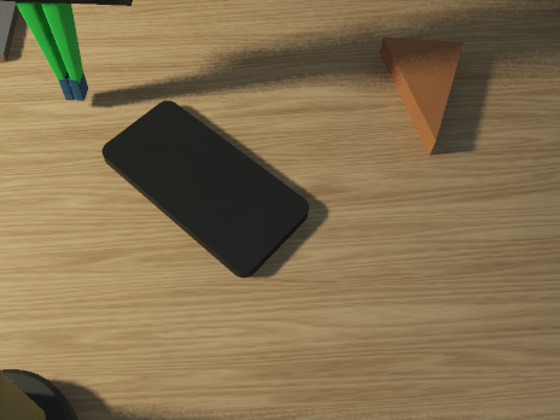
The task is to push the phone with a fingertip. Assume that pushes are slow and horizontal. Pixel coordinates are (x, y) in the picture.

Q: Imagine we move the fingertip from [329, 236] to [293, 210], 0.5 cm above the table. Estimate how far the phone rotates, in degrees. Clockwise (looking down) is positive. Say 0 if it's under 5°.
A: 0
